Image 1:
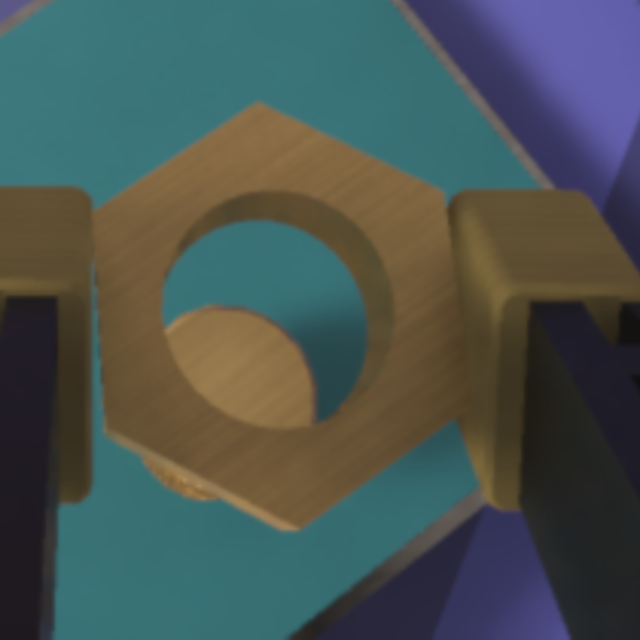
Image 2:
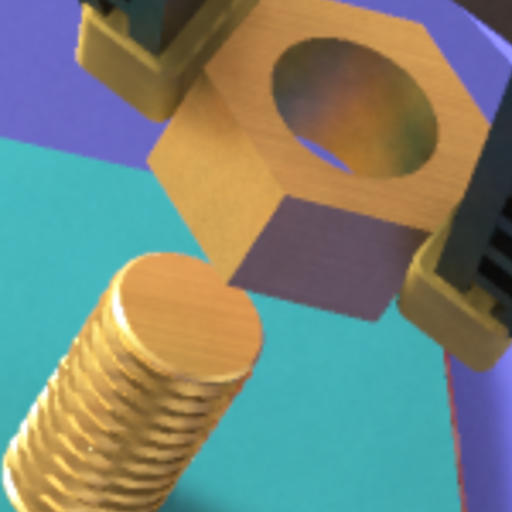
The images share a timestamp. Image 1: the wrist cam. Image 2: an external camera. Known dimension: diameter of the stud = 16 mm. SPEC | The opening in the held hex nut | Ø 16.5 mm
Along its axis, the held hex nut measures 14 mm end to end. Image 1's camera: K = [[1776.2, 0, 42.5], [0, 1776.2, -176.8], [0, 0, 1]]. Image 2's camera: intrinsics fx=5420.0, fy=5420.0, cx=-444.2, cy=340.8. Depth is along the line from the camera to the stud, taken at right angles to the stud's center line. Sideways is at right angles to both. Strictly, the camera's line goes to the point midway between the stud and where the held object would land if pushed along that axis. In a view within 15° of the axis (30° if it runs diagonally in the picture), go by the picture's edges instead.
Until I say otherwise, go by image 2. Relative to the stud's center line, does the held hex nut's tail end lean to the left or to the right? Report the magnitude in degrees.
0.0°
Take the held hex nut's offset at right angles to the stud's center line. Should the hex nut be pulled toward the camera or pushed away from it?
pulled
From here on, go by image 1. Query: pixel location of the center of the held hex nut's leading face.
[261, 327]
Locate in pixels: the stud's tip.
[227, 397]
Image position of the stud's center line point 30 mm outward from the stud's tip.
[256, 366]
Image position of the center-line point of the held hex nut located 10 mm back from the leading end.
[273, 312]
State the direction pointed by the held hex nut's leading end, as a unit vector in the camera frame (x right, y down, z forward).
[0.03, 0.37, 0.93]
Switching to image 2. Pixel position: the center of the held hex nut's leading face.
[293, 200]
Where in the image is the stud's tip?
[190, 314]
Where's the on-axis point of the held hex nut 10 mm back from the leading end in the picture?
[338, 132]
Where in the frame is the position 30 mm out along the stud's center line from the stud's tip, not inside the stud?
[321, 112]
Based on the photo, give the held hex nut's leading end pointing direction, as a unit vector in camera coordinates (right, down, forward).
[-0.31, 0.60, 0.74]
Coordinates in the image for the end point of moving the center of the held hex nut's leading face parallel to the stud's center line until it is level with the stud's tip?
[226, 302]
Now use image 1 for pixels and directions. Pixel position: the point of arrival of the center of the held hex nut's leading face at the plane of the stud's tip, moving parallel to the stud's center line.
[246, 346]
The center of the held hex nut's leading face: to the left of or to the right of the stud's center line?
Right
